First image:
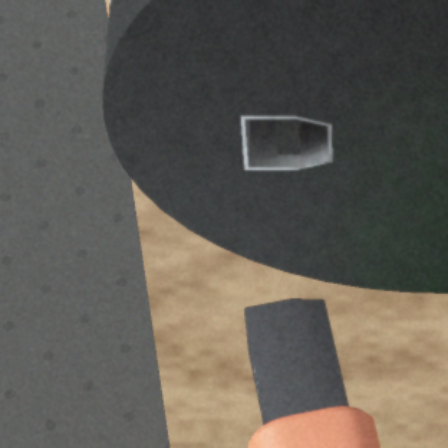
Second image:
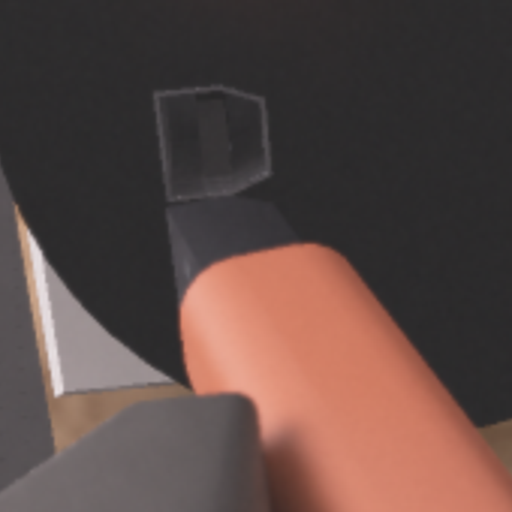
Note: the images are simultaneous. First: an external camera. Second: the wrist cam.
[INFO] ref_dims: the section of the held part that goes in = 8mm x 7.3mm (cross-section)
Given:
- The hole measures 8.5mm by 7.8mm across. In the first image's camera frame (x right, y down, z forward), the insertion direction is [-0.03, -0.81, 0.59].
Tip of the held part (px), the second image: (224, 249)
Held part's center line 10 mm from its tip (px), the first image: (306, 417)
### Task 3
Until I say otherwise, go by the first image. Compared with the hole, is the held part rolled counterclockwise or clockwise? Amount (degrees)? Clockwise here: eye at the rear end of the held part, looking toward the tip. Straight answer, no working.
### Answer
Counterclockwise, 0.6°
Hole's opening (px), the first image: (287, 143)
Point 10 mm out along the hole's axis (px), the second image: (217, 192)
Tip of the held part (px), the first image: (285, 320)
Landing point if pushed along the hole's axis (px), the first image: (290, 146)
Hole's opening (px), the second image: (214, 142)
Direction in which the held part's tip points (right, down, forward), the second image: [-0.26, -0.39, 0.88]
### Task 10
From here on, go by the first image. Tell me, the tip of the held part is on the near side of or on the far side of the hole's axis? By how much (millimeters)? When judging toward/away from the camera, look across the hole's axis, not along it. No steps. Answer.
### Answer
Far side, 0.5 mm
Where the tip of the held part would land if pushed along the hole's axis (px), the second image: (218, 148)
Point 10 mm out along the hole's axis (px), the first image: (284, 233)
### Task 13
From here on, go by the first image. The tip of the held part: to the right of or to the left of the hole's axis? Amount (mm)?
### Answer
Right, 0.3 mm
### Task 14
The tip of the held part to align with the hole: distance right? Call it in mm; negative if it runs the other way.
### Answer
-0.3
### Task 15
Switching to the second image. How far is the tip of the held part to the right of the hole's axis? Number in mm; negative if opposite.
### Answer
0.3
